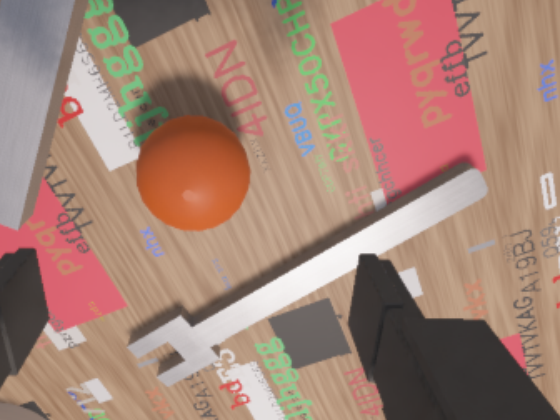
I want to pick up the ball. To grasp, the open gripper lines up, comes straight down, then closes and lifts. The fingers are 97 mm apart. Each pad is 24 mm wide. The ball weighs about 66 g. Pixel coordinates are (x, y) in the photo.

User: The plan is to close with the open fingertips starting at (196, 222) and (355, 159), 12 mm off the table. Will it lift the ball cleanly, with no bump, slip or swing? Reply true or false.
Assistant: false
